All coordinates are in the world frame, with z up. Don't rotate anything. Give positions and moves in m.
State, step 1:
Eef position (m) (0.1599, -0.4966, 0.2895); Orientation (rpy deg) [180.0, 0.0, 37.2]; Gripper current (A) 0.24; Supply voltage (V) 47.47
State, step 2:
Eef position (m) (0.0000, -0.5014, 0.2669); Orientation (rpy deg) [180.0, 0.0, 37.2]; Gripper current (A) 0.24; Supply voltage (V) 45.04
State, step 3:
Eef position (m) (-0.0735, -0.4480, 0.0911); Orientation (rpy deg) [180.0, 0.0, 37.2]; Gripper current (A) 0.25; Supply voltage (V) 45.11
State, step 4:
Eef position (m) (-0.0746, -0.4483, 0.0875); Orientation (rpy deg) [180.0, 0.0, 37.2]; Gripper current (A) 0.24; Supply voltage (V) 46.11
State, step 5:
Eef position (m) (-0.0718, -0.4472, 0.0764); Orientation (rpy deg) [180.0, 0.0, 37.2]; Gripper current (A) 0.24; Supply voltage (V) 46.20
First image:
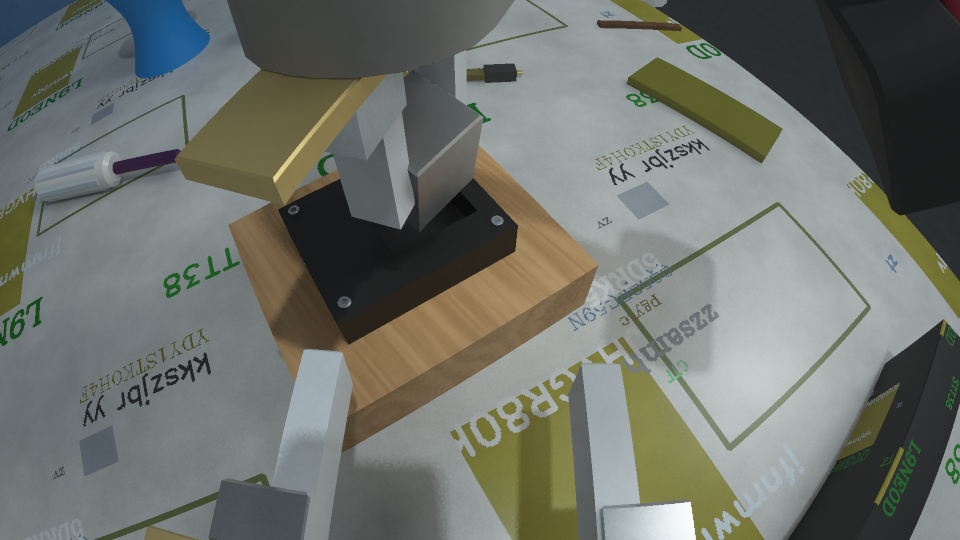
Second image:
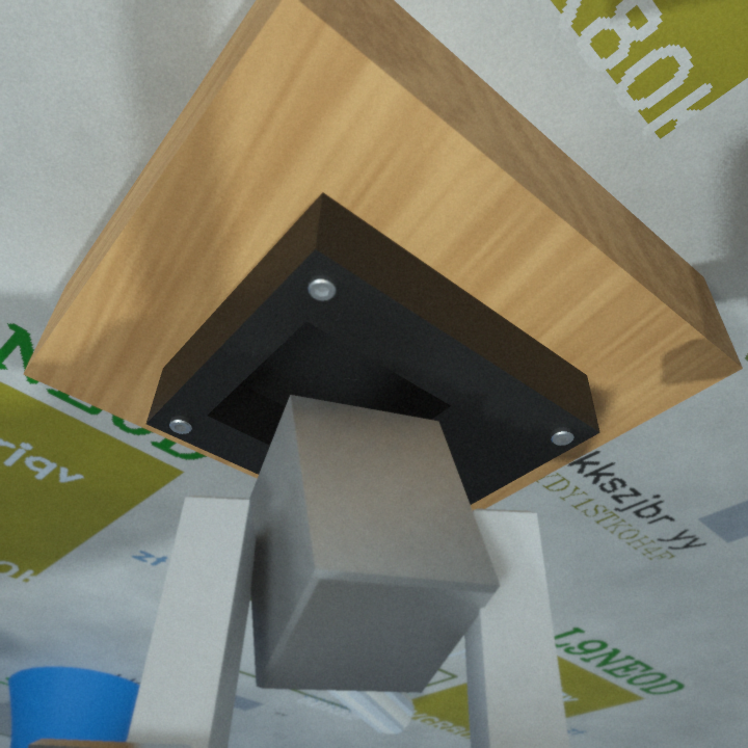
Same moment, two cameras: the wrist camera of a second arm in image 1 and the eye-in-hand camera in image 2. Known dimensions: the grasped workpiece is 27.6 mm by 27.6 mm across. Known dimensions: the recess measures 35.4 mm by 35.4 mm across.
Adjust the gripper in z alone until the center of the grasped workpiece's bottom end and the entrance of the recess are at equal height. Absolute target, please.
(-0.0718, -0.4472, 0.0606)

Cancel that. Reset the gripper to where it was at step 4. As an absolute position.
(-0.0746, -0.4483, 0.0875)

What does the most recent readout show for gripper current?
0.24 A
